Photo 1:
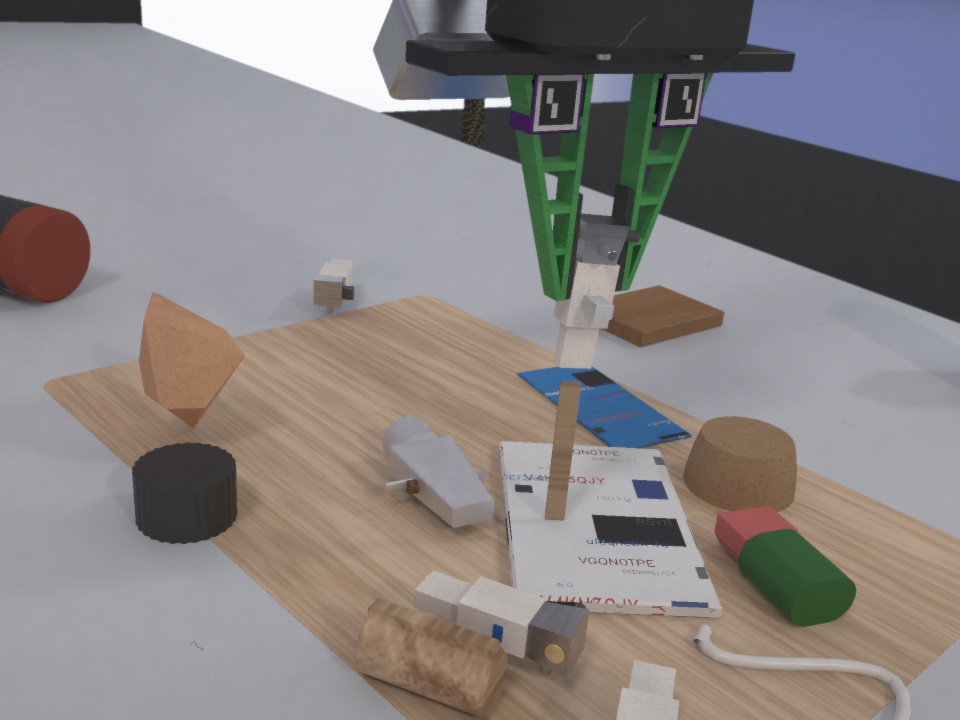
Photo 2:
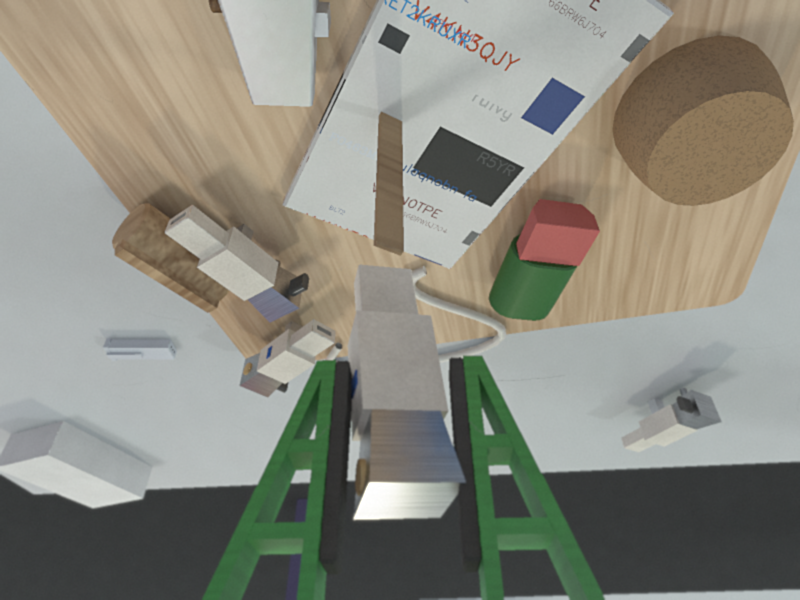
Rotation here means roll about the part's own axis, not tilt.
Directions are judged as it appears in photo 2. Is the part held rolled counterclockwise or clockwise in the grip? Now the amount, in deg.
Clockwise, 15.8°
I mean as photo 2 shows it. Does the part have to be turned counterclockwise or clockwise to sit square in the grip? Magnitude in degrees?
Counterclockwise, 15.8°
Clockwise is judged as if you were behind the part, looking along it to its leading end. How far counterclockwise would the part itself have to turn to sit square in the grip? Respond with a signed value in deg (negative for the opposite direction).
15.8
